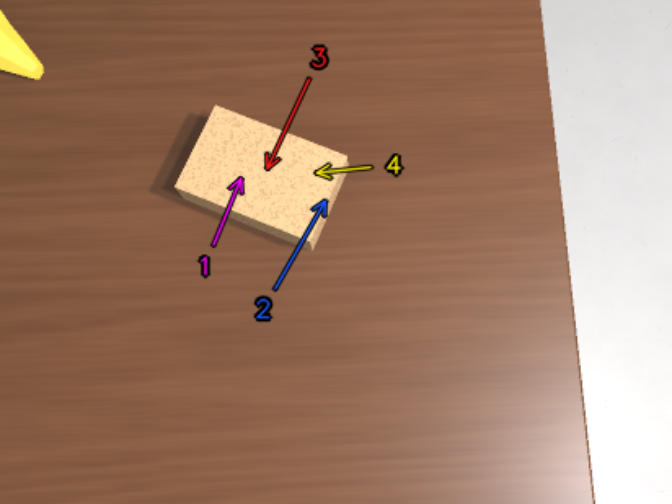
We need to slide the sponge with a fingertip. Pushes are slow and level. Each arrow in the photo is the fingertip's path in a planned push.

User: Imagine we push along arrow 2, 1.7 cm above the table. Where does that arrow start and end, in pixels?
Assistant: From [275, 289] to [325, 201]

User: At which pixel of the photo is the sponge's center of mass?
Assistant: [264, 178]

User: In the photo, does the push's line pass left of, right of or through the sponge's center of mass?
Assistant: Right of it

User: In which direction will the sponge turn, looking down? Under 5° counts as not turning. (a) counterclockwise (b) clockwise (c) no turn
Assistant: a
